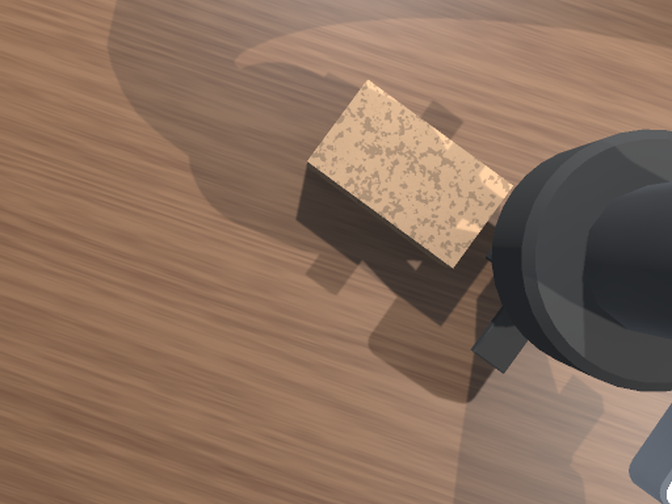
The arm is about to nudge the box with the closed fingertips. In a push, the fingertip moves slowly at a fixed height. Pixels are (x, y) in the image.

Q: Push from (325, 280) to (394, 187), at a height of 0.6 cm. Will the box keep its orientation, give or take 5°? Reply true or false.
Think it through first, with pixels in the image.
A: In the image, it goes mostly up.
The center of mass is at (406, 175).
The push's line passes through the center of mass.
Pushing up, through the center of mass, slides it with almost no turn.
Answer: true
